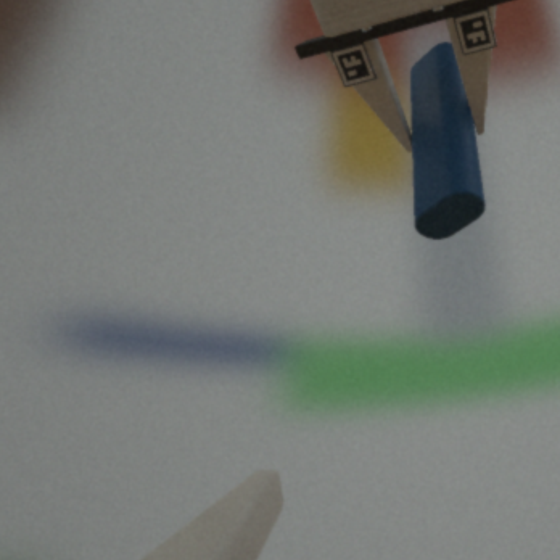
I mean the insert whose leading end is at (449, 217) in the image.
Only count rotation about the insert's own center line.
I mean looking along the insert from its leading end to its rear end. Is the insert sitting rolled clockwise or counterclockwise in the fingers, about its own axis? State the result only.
counterclockwise
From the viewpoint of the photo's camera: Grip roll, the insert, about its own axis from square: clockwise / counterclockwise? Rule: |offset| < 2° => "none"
counterclockwise
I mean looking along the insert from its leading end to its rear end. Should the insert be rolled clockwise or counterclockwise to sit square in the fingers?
clockwise
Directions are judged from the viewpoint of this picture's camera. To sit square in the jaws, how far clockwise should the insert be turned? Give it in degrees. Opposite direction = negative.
26.4
